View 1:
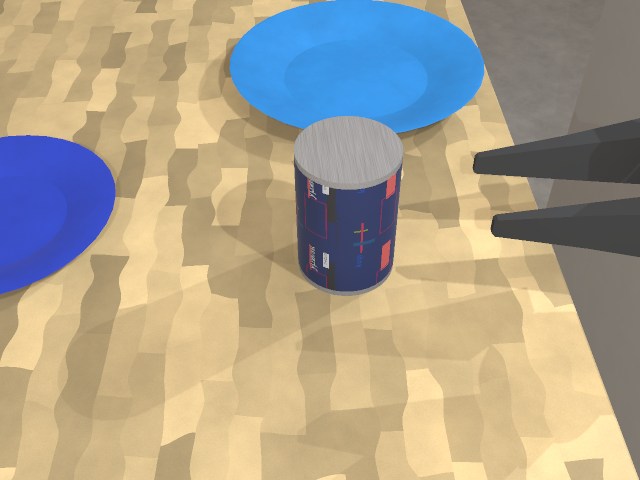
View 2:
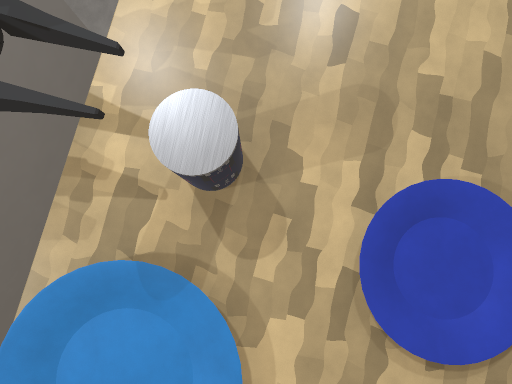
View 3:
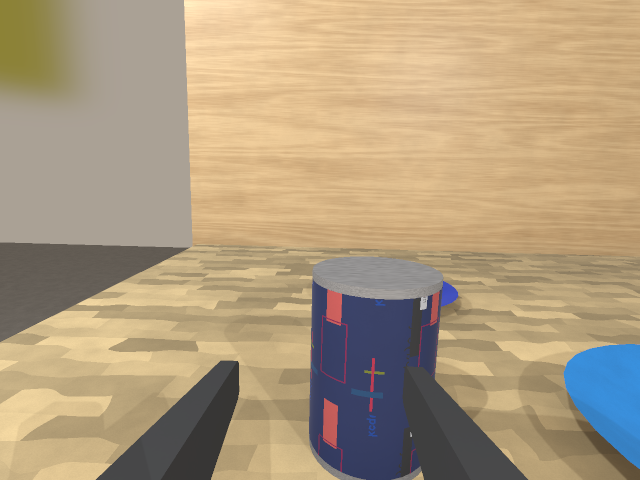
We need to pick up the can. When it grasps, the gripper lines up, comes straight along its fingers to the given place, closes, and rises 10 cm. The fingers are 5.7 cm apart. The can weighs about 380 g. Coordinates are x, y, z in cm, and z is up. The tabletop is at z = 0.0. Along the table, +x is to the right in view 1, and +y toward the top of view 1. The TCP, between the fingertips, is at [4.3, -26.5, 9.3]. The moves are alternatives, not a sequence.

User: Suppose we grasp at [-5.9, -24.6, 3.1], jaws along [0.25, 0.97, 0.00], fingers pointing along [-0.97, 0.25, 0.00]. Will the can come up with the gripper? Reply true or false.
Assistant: false

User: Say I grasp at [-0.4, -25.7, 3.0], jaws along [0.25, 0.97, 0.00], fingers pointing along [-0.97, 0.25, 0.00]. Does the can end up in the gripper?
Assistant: No

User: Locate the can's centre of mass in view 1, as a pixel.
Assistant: [346, 208]
